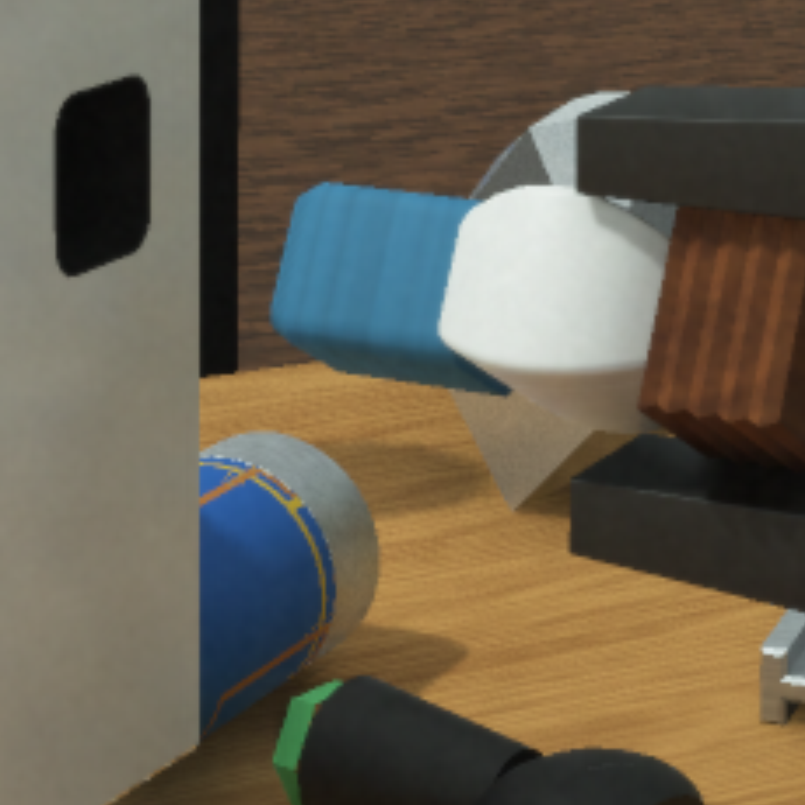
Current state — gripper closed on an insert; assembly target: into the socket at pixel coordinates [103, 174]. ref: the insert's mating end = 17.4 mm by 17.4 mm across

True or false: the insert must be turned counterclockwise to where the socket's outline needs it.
True
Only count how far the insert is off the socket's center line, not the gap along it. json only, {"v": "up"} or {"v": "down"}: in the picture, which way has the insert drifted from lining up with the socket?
{"v": "down"}
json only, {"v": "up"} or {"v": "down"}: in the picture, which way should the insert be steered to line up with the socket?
{"v": "up"}
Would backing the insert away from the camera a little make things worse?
Yes
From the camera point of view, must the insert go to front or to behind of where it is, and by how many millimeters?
To front, 7.6 mm
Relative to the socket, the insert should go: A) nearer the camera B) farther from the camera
A
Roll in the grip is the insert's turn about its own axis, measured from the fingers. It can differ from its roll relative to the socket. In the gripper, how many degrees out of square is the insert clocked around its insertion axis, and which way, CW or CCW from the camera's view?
27° CW
